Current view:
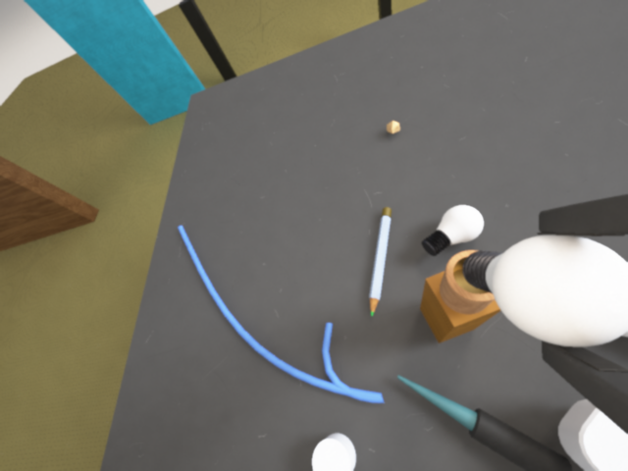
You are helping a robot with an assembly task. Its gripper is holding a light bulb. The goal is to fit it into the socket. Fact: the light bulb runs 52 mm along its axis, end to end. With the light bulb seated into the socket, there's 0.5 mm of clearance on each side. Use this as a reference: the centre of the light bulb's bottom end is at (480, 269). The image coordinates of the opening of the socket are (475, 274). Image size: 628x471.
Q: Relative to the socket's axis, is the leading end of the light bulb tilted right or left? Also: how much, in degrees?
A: left, 13°

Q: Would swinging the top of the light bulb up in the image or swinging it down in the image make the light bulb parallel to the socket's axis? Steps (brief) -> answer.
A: Leading end at (480, 269)
50 mm back along its center line: (606, 300)
If it were straight, that would be at (524, 205)
The difference has a component of 97.7 px down in the image
At about 3.95 px/mm, that's 97.7 / 3.95 = 24.7 mm
Its top leans asin(24.7 / 50) = 30° that way, so its leading end points up in the image
=> up

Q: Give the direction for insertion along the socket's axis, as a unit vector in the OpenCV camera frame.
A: [0.29, 0.47, 0.83]

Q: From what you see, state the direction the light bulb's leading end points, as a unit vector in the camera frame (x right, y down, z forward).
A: [0.02, -0.01, 1.00]

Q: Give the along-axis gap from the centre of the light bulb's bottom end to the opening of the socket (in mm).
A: 5.6 mm

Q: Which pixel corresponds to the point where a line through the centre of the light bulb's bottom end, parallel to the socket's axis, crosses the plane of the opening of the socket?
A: (477, 273)
